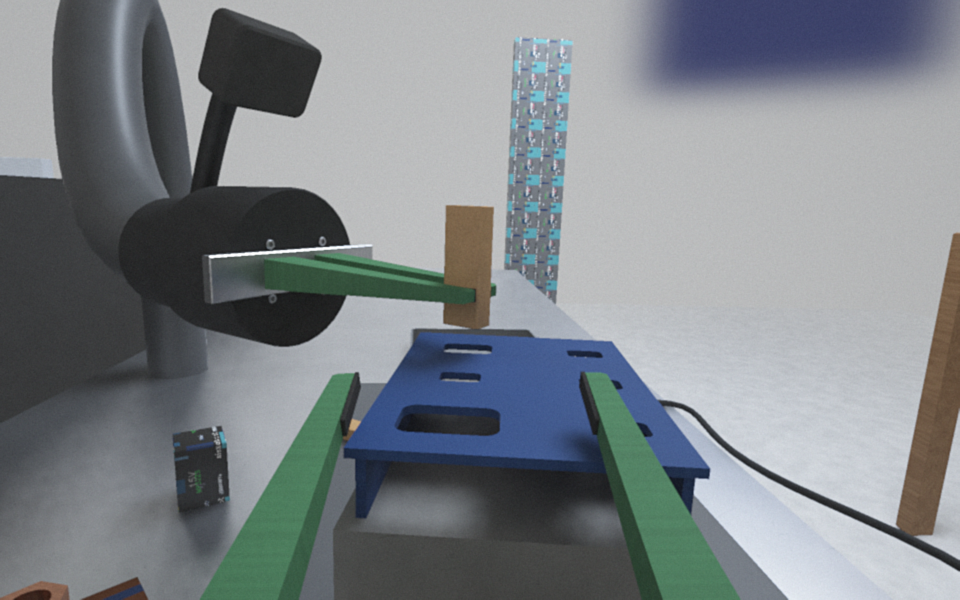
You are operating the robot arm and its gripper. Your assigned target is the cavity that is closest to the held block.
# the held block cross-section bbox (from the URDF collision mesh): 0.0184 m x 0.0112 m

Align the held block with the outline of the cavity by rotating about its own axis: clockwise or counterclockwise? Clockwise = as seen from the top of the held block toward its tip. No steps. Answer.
Counterclockwise
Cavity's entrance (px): (467, 348)
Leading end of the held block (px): (466, 324)
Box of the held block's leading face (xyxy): [441, 319, 490, 330]
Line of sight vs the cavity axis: 74°
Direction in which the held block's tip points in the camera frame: [-0.03, 0.98, 0.18]
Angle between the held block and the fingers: 90°
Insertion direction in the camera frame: [-0.03, 0.98, 0.18]
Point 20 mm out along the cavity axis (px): (469, 304)
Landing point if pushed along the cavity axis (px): (465, 350)
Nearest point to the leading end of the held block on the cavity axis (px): (468, 322)
